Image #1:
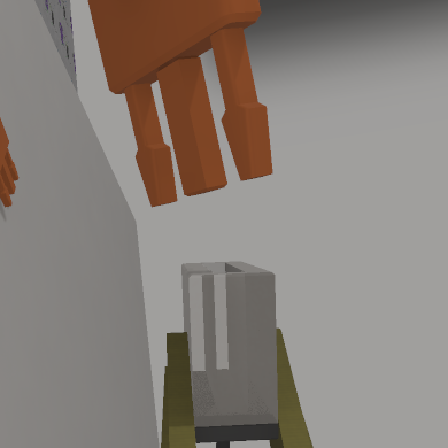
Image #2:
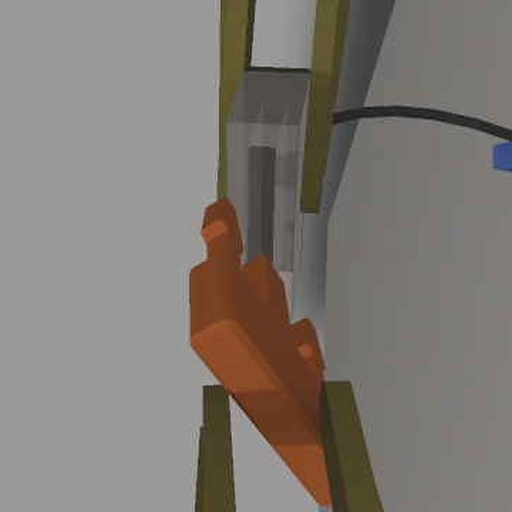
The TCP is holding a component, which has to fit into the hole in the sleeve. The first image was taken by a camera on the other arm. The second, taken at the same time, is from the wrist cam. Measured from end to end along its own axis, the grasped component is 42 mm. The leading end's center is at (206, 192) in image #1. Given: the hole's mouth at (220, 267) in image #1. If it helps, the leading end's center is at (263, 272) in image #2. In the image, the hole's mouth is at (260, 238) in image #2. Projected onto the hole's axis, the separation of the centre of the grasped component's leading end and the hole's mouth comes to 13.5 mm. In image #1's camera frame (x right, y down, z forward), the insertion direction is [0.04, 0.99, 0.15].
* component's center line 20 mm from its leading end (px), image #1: (180, 78)
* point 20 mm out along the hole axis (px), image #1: (216, 155)
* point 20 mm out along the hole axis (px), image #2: (246, 297)
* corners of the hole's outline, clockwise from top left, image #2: (248, 145), (275, 147), (271, 318), (247, 316)
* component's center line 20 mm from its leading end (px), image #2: (271, 338)
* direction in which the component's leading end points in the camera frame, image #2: [-0.03, -0.68, 0.73]
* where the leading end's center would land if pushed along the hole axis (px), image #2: (271, 234)
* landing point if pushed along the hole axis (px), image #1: (208, 267)
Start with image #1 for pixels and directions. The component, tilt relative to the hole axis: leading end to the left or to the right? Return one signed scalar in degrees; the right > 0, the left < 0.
11
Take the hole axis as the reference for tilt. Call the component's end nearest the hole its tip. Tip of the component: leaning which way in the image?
Right
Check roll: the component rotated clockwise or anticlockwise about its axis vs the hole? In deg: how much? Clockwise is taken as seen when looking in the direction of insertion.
31 degrees anticlockwise
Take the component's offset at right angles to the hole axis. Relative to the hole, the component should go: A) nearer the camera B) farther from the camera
B
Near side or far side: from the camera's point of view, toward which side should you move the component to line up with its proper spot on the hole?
Far side
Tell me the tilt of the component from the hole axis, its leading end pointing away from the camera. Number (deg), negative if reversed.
1
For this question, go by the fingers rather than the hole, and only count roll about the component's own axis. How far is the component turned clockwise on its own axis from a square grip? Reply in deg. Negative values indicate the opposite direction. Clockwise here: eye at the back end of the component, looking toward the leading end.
-31
